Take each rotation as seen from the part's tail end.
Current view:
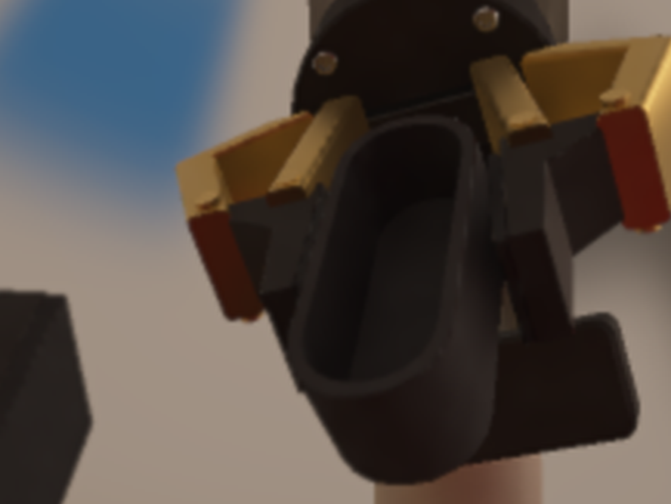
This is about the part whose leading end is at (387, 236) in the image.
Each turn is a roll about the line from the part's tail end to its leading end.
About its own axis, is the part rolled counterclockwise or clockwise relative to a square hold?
counterclockwise
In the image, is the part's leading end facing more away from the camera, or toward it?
toward
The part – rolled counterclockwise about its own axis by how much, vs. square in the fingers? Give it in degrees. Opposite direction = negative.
10
